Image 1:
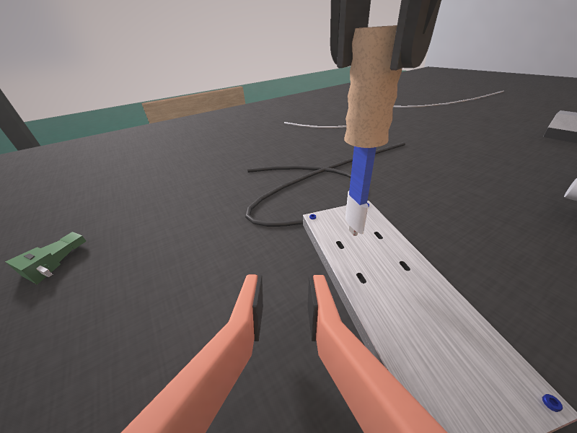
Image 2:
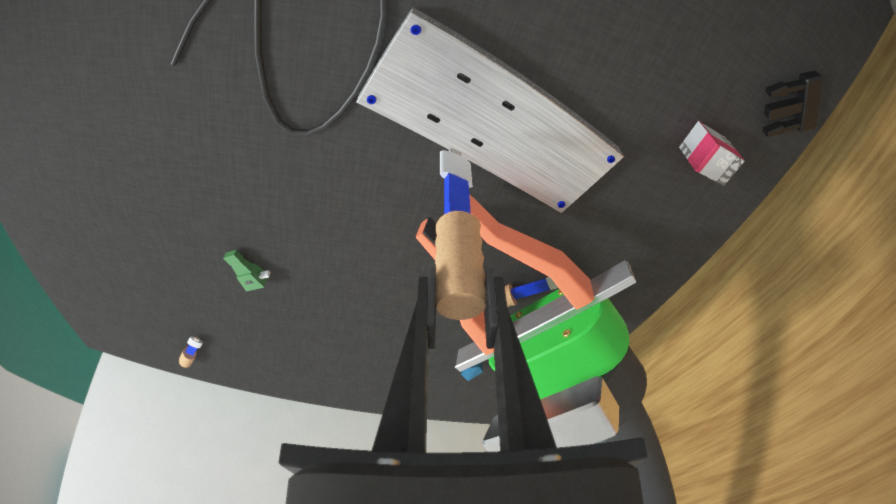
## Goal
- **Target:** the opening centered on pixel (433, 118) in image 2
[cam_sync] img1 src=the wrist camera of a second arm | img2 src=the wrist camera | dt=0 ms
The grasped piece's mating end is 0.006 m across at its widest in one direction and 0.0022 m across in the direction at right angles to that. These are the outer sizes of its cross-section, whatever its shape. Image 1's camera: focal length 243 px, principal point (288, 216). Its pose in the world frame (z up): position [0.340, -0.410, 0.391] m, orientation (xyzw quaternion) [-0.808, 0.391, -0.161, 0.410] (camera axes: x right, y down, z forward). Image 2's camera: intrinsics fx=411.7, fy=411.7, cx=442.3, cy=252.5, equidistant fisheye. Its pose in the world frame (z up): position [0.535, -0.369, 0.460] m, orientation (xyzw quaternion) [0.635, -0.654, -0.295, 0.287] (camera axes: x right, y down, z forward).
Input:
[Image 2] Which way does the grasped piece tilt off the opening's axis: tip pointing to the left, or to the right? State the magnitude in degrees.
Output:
0°
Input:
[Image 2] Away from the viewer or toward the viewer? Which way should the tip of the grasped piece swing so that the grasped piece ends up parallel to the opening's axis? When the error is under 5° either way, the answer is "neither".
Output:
neither
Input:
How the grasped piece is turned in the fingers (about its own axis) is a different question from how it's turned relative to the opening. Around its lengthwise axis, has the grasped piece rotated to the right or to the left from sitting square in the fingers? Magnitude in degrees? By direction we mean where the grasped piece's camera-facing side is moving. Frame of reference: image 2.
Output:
29° right
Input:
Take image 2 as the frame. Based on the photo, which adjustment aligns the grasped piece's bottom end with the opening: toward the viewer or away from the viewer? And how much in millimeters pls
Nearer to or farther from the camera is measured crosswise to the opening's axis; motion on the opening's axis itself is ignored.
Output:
6 mm toward
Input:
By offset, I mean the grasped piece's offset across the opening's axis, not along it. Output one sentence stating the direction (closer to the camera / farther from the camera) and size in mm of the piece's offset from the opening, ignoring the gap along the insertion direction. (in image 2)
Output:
The piece is 6 mm farther from the camera.
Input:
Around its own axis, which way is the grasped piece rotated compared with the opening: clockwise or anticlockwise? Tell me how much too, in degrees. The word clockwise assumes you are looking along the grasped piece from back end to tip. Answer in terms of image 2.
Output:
4° anticlockwise
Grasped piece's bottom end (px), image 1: (353, 232)
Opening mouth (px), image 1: (340, 244)
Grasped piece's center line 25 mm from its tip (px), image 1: (358, 190)
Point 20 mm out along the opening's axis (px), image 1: (342, 218)
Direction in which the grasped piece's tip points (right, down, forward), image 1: [0.06, 0.79, 0.61]
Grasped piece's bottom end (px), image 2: (455, 151)
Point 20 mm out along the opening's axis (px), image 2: (432, 140)
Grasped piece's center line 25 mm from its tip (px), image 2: (456, 186)
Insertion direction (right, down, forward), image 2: [0.00, -0.75, 0.66]
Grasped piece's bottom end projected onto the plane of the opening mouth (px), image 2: (454, 129)
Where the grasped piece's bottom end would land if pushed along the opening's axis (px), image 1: (349, 258)
